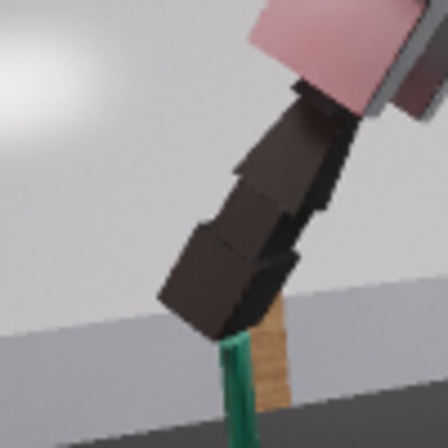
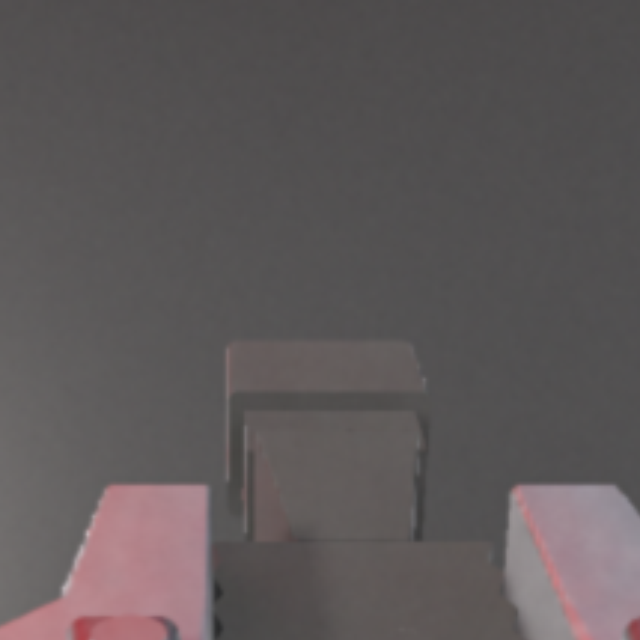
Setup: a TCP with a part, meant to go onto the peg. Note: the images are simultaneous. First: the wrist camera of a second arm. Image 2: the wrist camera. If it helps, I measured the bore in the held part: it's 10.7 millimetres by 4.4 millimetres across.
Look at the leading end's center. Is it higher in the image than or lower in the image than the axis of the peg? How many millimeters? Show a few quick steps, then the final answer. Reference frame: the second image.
Leading end at (317, 399), peg at (328, 442)
Gap along the axis ≈ 4.9 mm
Pushed straight on, it lands at (317, 409)
Its miss has a component of 33.1 px up in the image
Scale that way ≈ 8.87 px/mm
Offset = 33.1 / 8.87 = 3.7 mm
=> higher, 3.7 mm

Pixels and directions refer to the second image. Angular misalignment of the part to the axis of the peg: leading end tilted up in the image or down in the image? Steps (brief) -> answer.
Leading end at (317, 399)
30 mm back along its center line: (339, 522)
If it were straight, that would be at (320, 320)
The difference has a component of 188.9 px down in the image
At about 11.01 px/mm, that's 188.9 / 11.01 = 17.2 mm
Its rear end leans asin(17.2 / 30) = 35° that way, so its leading end points up in the image
=> up

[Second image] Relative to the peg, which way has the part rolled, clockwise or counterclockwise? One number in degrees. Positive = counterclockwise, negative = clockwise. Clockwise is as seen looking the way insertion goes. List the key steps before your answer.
Across its leading end, its midline runs from (226, 399) to (409, 399)
Matched to the peg, that would run from (228, 417) to (408, 380)
So it's rolled about 13° clockwise
=> -13

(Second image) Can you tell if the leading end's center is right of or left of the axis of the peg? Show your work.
Leading end at (317, 399), peg at (328, 442)
Gap along the axis ≈ 4.9 mm
Pushed straight on, it lands at (317, 409)
Its miss has a component of 9.8 px left
Scale that way ≈ 9.1 px/mm
Offset = 9.8 / 9.1 = 1.1 mm
=> left

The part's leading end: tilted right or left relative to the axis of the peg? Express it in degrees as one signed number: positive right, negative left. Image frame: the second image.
-3

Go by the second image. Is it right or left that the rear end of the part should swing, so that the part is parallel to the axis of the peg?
left
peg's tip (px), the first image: (234, 338)
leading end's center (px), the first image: (209, 312)
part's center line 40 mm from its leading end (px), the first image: (328, 113)
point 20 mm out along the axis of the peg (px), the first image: (225, 224)
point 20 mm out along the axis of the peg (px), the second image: (330, 400)
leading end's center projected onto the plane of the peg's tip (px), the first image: (212, 339)
